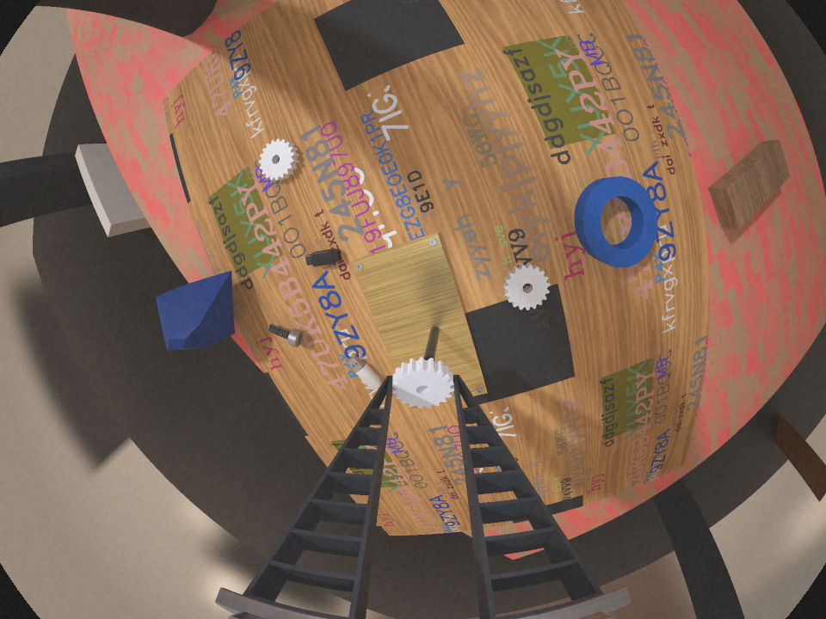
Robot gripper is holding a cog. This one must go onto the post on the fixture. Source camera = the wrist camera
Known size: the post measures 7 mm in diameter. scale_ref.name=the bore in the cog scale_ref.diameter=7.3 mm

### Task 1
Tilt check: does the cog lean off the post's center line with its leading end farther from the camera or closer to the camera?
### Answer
closer
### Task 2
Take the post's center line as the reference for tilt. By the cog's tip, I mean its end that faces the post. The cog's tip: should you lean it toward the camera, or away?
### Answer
away
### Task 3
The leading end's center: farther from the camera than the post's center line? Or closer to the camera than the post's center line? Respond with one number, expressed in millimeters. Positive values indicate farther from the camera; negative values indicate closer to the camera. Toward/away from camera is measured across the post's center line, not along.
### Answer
-0.5
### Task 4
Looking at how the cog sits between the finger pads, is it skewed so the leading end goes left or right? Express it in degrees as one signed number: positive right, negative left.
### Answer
0
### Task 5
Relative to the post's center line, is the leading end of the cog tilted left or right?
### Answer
left
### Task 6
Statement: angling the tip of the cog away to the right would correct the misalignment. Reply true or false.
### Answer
true
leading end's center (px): (423, 378)
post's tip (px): (428, 360)
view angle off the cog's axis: 48 degrees
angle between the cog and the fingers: 13 degrees
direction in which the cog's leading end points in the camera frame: [0.02, -0.56, 0.83]
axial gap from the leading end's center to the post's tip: 22.0 mm
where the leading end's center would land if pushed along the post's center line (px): (427, 359)
